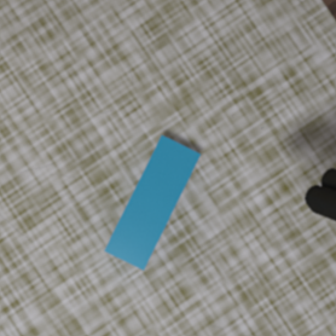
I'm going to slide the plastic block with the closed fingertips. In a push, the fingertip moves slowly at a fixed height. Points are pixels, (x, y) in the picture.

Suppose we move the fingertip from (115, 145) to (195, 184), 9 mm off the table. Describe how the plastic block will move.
It slides, and turns clockwise by about 50° (seen from above).
